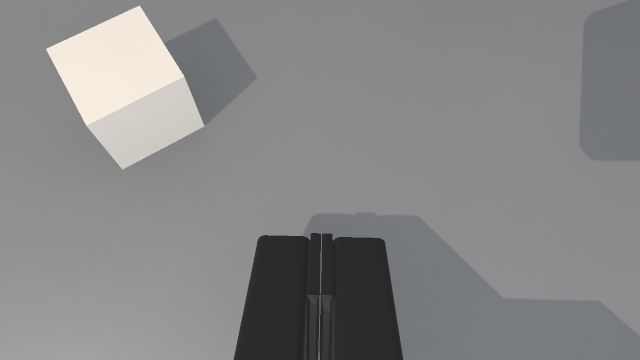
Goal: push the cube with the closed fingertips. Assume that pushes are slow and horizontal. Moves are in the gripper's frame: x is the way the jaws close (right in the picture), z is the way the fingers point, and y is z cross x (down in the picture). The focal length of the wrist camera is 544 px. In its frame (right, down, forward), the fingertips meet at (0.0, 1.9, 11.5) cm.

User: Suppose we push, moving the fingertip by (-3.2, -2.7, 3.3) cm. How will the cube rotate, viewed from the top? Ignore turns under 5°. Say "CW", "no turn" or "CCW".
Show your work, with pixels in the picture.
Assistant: The push goes from (320, 268) to (190, 90).
In the picture, it goes mostly up.
The center of mass is at (130, 90).
The push's line passes right of the center of mass.
Pushing up, right of the center of mass, turns it counterclockwise.
Answer: CCW

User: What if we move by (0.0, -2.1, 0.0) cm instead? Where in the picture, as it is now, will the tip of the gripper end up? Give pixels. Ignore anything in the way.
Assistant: (322, 182)

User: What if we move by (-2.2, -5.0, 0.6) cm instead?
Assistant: (202, 17)
